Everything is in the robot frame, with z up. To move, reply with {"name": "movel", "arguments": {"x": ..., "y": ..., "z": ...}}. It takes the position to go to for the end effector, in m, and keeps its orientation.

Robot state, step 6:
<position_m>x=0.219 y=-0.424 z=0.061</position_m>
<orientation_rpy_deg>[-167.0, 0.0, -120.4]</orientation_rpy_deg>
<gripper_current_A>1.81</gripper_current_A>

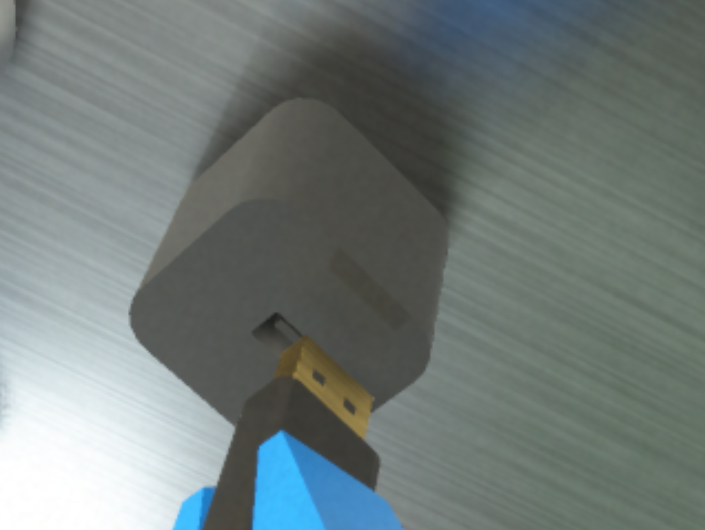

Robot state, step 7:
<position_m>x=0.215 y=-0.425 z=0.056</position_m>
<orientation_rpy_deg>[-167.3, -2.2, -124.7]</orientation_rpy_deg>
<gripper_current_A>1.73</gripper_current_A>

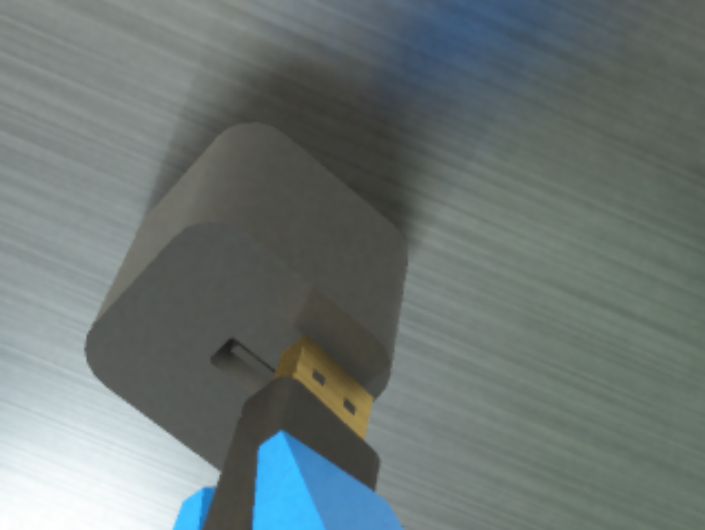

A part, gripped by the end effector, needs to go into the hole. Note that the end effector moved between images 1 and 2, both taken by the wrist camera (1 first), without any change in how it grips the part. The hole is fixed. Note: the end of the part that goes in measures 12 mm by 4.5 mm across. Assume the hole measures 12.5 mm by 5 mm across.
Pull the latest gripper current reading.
1.73 A
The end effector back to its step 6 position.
{"name": "movel", "arguments": {"x": 0.219, "y": -0.424, "z": 0.061}}
